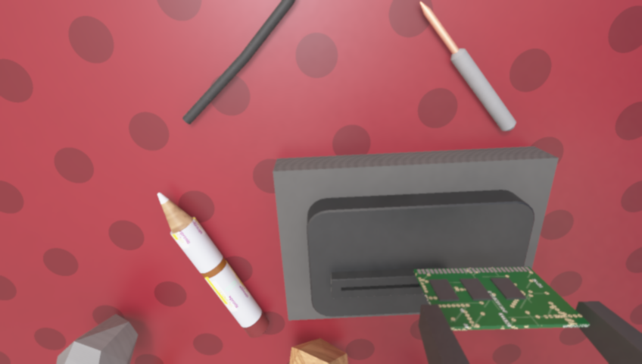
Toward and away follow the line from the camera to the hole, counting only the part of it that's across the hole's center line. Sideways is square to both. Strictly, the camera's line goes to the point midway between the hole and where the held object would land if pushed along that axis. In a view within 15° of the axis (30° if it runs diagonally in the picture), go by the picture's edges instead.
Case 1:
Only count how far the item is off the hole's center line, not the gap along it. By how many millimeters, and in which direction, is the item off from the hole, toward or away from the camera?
9 mm toward the camera
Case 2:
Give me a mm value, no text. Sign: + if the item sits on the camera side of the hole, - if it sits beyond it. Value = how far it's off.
9
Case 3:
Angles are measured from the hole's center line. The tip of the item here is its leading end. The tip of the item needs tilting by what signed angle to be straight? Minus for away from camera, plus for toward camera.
+3°
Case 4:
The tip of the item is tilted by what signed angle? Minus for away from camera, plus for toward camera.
-3°
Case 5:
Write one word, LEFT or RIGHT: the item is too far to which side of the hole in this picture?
RIGHT
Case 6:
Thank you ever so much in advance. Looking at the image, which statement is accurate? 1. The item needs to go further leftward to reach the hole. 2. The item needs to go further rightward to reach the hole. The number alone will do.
1
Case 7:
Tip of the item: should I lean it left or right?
Right.
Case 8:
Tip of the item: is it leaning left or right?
Left.
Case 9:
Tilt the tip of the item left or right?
Right
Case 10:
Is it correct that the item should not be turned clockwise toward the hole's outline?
Yes
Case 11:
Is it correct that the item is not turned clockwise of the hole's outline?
No
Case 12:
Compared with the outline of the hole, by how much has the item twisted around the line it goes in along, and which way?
Clockwise, 2°.
